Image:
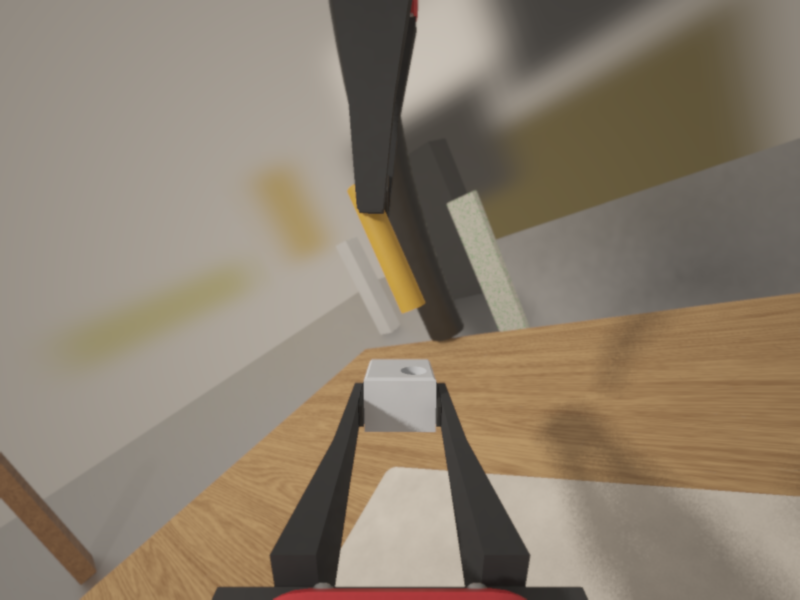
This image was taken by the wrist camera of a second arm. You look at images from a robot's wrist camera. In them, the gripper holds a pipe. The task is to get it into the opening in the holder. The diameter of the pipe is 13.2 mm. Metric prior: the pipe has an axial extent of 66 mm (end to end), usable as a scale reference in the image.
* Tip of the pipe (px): [413, 308]
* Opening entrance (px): [413, 370]
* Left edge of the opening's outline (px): [400, 370]
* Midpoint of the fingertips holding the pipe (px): [374, 216]
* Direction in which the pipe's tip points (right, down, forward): [0.41, 0.91, 0.06]
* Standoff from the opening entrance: 32.3 mm
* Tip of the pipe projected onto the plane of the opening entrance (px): [413, 370]
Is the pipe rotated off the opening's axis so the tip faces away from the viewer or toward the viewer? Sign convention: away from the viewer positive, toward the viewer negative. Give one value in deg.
-1
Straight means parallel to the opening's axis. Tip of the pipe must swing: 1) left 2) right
1
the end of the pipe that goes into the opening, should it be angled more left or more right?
left
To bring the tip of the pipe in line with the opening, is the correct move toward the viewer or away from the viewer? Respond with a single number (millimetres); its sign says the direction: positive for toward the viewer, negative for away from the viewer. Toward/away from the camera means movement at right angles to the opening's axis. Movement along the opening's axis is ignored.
0.0
